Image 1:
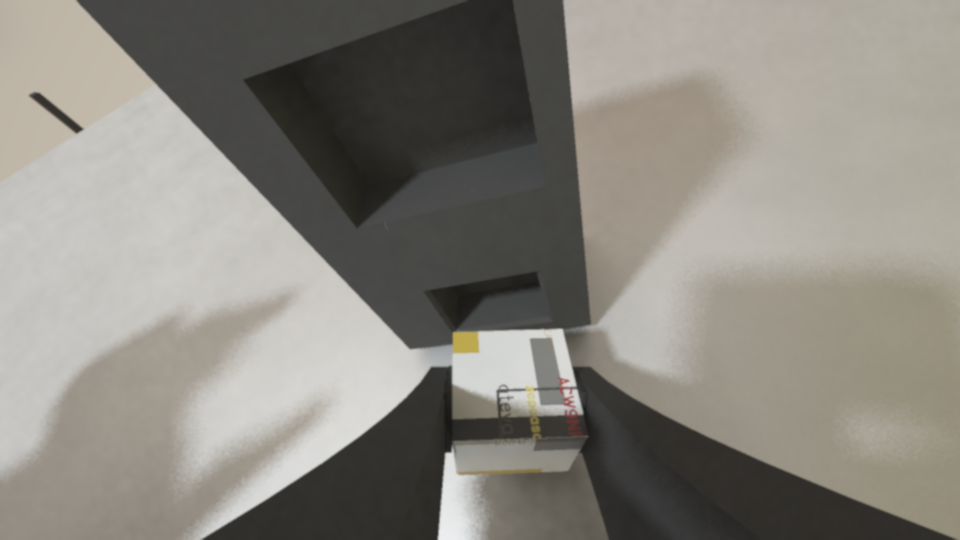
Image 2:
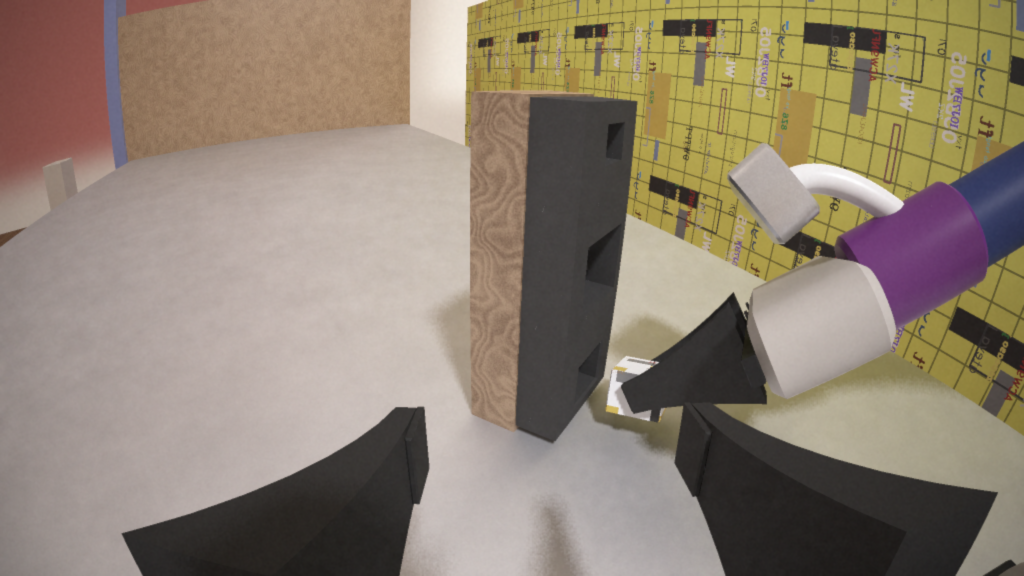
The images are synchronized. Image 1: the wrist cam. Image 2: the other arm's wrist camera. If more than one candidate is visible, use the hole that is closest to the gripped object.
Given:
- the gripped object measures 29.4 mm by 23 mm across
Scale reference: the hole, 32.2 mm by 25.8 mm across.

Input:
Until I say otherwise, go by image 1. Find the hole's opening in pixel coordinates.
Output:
(491, 307)
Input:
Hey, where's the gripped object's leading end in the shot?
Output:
(505, 351)
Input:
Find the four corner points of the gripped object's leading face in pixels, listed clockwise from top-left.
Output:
(455, 331), (559, 328), (547, 368), (458, 371)
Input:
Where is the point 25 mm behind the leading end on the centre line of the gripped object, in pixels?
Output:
(514, 440)
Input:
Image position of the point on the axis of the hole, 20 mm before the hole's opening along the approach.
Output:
(494, 367)
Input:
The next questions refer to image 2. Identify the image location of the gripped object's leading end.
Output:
(615, 382)
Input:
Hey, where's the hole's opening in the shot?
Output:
(589, 373)
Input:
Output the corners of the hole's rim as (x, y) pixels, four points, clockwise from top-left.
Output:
(602, 340), (597, 378), (574, 408), (579, 368)
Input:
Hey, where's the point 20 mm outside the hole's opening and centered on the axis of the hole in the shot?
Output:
(623, 385)
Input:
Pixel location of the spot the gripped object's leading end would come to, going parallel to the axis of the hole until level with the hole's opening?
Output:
(590, 374)
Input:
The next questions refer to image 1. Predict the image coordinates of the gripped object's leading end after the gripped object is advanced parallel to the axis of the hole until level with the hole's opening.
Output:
(502, 309)
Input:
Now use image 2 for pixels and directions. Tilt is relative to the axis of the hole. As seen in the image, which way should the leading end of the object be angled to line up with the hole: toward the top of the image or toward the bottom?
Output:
top
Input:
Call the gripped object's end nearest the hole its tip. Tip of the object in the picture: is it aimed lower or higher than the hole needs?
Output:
lower
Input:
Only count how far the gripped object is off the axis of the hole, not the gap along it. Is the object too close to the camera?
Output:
No.
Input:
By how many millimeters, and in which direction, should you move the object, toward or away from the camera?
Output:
3.7 mm toward the camera
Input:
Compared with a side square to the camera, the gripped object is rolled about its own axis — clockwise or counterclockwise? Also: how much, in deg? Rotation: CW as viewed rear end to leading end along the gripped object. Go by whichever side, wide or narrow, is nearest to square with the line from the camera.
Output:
counterclockwise, 19 degrees
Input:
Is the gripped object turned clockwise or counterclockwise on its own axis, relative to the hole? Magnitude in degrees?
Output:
clockwise, 16 degrees
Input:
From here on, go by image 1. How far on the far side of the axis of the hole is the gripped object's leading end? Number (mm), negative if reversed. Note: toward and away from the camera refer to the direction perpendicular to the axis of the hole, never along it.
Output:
1.5
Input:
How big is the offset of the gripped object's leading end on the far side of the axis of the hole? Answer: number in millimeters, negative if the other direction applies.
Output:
1.5
